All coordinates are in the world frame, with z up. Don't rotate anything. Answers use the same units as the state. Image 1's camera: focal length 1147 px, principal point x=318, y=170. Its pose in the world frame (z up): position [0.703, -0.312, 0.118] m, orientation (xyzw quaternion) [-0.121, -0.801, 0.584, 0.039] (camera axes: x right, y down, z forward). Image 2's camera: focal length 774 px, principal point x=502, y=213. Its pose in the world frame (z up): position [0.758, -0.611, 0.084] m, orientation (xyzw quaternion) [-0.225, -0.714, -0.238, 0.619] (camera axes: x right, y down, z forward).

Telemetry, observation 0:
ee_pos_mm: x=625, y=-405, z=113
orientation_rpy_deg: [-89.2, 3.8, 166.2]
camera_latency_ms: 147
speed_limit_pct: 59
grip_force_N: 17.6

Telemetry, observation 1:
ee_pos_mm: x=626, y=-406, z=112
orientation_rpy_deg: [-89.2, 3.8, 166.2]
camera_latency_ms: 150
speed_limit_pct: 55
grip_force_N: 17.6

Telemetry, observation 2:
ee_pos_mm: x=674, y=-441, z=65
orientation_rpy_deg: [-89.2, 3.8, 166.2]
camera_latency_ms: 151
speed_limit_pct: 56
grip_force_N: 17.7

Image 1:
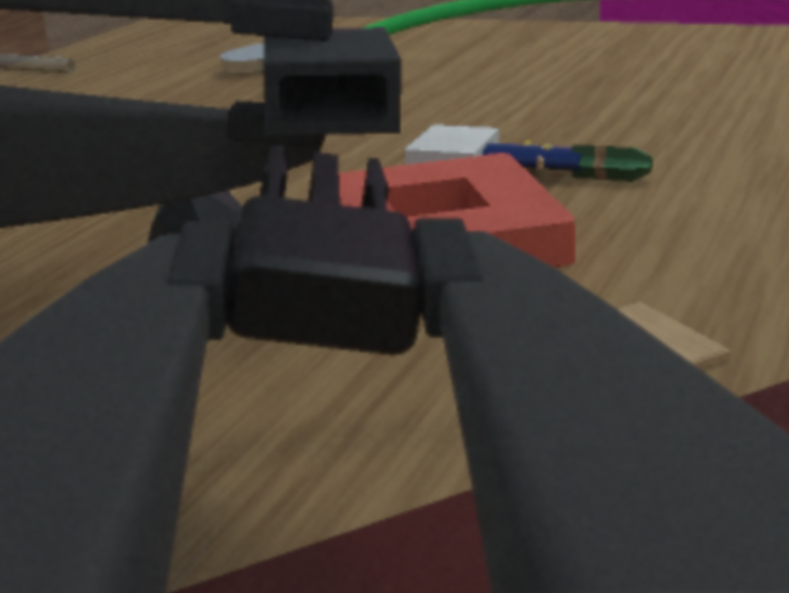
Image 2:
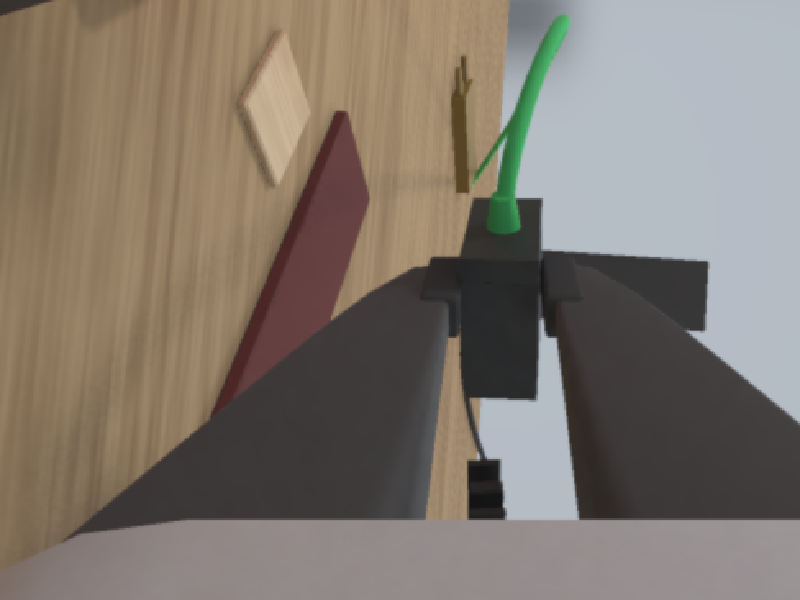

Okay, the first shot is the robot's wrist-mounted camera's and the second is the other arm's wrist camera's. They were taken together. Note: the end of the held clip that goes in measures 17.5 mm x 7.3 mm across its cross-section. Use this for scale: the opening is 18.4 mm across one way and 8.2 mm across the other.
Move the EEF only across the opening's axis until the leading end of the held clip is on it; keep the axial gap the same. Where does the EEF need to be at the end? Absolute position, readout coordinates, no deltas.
x=671, y=-440, z=69
